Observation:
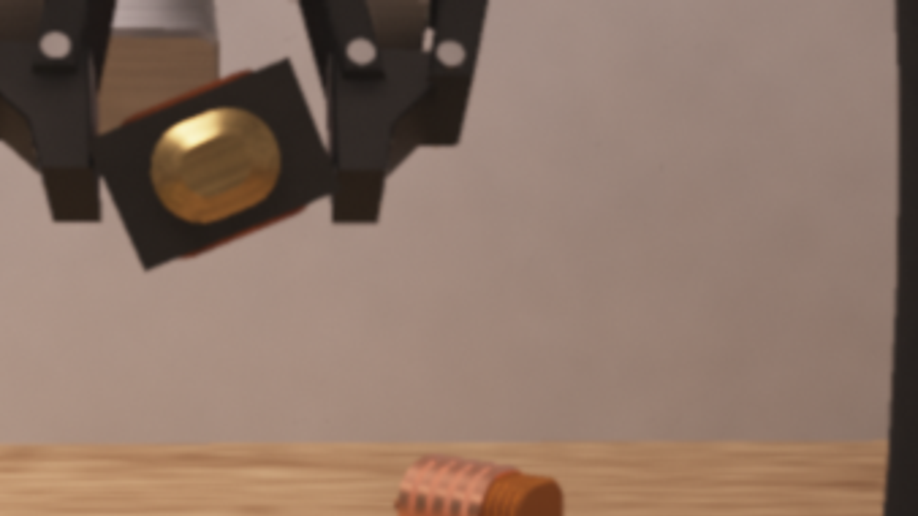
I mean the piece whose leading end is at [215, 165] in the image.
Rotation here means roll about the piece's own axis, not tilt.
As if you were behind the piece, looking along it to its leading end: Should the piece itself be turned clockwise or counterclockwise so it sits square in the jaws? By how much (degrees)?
22° counterclockwise

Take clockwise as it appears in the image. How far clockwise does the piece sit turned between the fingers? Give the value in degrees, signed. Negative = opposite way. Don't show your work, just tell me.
-22

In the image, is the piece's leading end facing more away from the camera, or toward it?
Toward

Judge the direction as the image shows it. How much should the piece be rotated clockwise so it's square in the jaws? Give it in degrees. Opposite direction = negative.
+22

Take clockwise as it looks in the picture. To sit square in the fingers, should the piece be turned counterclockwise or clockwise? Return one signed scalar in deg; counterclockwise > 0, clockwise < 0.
-22
